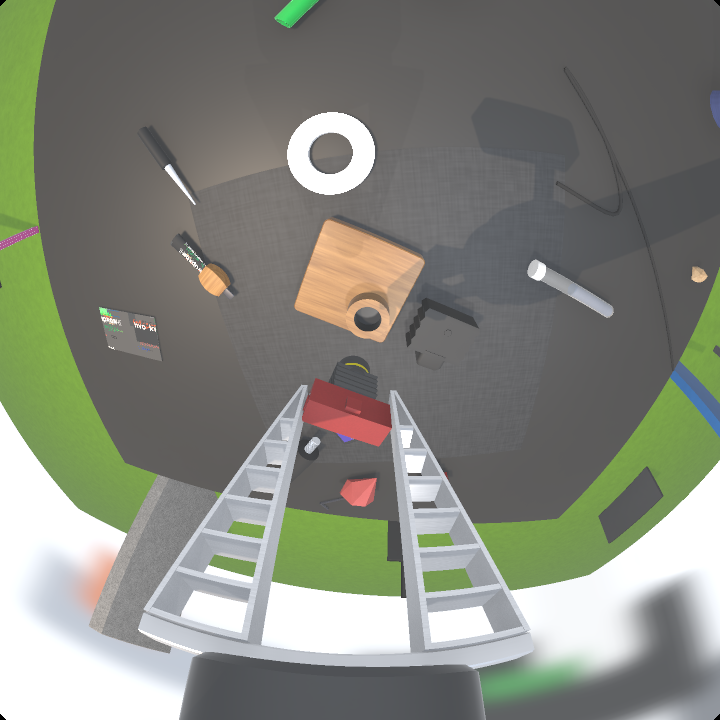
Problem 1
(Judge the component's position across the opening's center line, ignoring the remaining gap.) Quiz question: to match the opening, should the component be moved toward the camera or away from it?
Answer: Away from it

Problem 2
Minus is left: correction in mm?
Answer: 4.8 mm

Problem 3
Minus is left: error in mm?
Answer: -4.8 mm
